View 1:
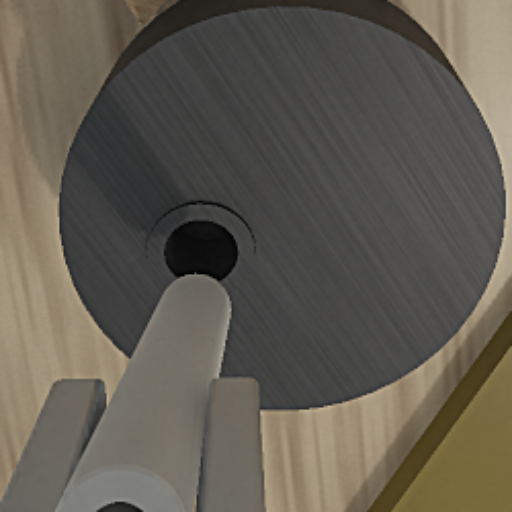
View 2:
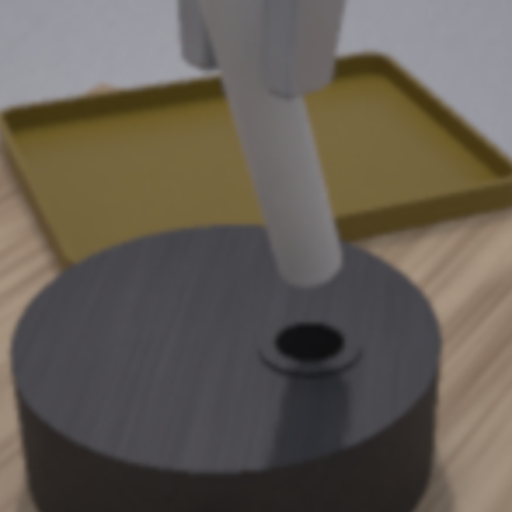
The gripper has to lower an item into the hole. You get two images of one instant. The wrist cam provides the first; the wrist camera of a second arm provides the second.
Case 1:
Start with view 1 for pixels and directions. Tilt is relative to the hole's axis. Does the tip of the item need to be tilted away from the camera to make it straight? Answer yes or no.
no
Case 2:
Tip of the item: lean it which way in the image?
Left
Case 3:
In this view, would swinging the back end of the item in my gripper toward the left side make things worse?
Yes
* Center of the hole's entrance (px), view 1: x=201, y=253
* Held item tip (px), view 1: x=195, y=310
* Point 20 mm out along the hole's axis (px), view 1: x=193, y=305
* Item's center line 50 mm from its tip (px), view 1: x=162, y=407
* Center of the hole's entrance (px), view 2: x=309, y=342
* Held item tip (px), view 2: x=310, y=262
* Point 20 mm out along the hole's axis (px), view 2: x=310, y=267
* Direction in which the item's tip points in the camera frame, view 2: [0.15, 0.67, 0.73]
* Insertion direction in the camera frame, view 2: [-0.03, 0.85, 0.53]
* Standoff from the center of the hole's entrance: 20.7 mm
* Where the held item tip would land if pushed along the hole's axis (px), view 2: x=309, y=340
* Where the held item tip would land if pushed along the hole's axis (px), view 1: x=203, y=255
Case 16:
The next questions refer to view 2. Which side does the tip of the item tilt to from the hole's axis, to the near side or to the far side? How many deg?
Far side, 15 degrees
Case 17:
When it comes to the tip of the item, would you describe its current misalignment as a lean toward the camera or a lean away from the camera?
Away
